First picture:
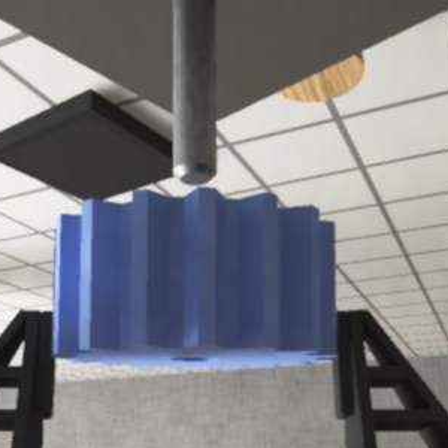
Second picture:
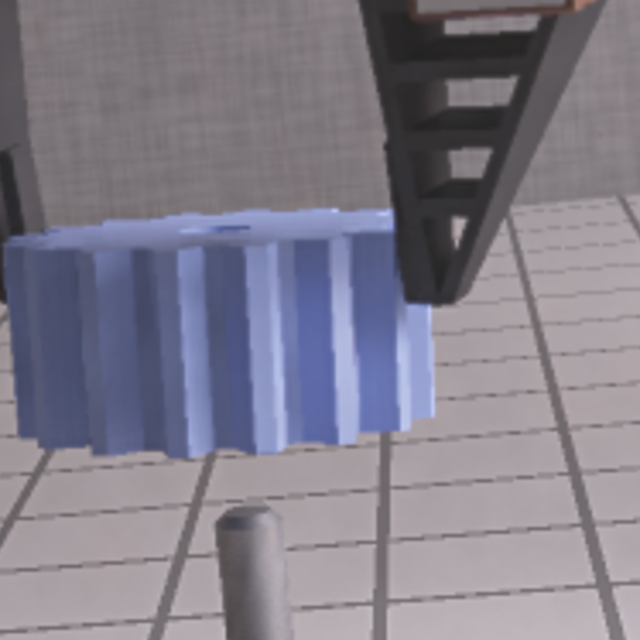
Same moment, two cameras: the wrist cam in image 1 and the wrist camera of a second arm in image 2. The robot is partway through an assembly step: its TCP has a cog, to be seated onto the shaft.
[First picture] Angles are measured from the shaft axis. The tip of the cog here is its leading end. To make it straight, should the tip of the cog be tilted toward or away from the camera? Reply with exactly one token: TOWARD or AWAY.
AWAY
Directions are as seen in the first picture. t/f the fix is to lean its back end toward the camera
true
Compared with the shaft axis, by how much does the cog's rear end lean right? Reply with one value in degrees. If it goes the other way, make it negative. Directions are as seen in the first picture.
-0.4
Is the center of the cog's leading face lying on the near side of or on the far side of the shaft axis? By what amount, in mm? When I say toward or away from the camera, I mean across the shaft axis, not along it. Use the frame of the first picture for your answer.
2.6 mm to the near side
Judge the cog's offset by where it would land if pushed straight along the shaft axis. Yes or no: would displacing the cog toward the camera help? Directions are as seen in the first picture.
No
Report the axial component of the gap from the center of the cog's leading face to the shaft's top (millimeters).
11.3
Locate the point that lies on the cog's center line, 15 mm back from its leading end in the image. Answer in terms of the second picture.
[218, 285]
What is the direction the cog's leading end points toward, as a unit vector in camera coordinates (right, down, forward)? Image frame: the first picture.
[0.00, -1.00, 0.08]
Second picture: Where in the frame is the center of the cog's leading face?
[226, 420]
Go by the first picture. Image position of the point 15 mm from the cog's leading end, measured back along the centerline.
[194, 322]
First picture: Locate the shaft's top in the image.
[194, 179]
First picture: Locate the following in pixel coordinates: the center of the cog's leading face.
[194, 235]
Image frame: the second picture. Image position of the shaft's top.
[247, 510]
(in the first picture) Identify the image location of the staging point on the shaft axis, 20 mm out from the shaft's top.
[195, 288]
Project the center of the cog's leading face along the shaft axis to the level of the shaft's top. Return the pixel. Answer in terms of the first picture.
[194, 172]
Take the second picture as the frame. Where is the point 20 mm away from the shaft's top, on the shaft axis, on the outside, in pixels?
[229, 338]
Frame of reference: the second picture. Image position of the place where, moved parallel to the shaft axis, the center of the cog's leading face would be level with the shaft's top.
[236, 517]
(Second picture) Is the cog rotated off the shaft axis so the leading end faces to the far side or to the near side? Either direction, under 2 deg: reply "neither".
Near side
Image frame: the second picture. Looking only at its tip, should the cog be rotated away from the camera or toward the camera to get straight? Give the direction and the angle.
Away from the camera, 3.6°
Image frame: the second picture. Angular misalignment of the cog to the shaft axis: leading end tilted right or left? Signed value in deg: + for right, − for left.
-2.7
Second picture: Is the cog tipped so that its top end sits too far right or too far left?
right
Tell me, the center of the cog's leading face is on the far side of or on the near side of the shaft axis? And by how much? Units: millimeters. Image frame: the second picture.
2.3 mm to the near side
